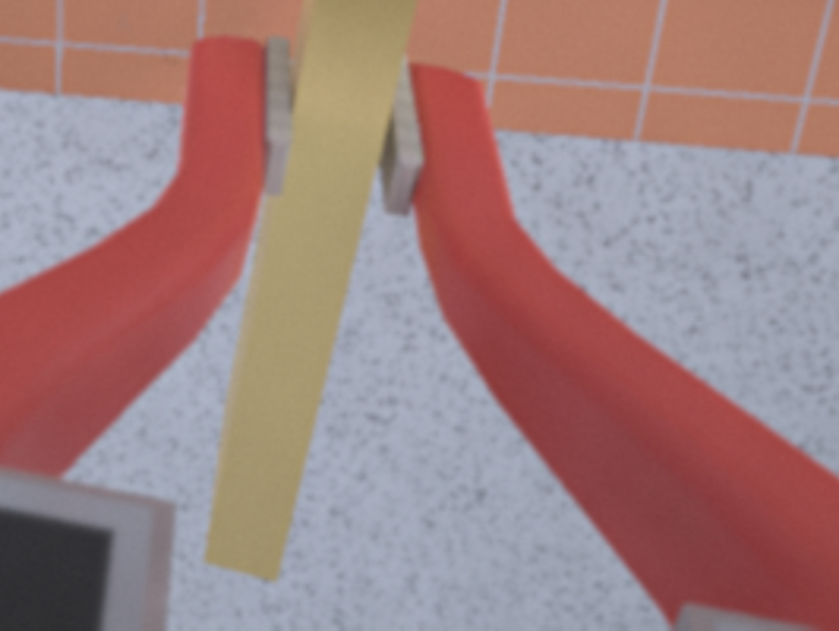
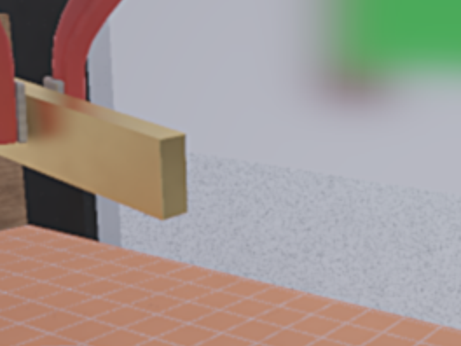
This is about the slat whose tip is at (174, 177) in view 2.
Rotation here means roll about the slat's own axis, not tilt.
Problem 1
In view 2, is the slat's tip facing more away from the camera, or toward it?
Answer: Toward

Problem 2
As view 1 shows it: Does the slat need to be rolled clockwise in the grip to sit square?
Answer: No

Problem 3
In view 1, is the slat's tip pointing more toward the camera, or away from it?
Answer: Away
